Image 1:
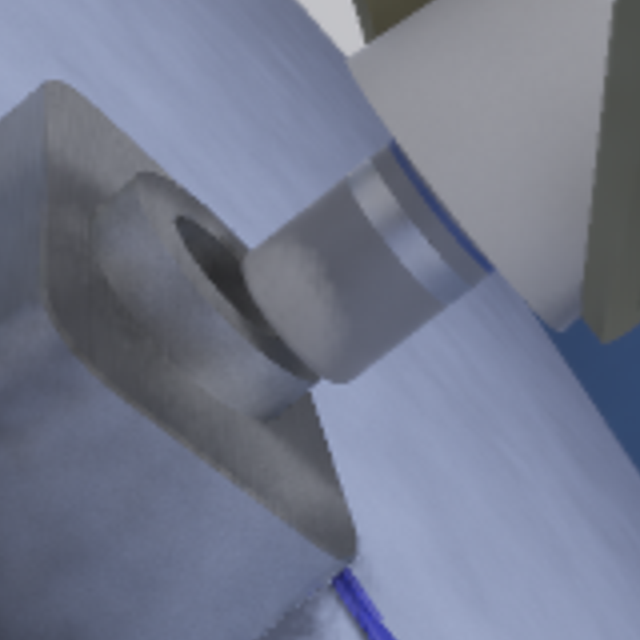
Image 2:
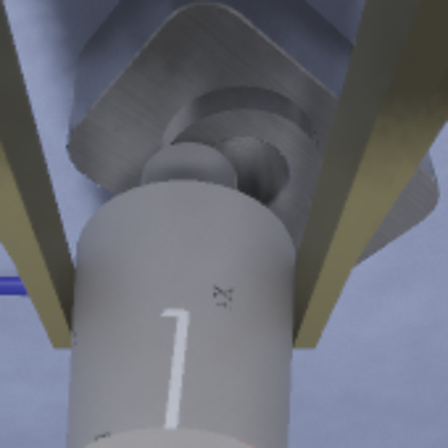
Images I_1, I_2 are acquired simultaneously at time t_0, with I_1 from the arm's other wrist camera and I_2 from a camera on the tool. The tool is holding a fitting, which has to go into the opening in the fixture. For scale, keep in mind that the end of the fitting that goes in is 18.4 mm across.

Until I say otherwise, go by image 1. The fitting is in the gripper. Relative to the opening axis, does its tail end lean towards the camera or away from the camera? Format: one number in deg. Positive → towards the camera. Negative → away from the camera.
+1
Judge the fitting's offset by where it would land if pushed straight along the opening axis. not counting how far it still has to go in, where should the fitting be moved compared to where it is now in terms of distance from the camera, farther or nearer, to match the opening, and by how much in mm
farther, 6 mm
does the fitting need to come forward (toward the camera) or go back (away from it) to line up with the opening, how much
back, 6 mm
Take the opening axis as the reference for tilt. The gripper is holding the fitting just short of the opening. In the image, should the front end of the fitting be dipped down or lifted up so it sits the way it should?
down
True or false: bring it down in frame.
False
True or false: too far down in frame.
True
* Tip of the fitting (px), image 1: (294, 321)
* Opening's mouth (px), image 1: (234, 275)
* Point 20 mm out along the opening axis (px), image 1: (366, 165)
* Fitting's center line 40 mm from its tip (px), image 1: (577, 101)
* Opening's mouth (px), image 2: (239, 178)
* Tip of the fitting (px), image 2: (189, 179)
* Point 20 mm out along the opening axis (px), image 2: (244, 251)
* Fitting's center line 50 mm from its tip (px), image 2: (179, 394)
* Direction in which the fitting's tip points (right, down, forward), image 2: [0.03, -0.80, 0.59]
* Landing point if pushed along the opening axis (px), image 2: (189, 169)
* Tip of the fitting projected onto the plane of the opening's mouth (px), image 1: (273, 339)
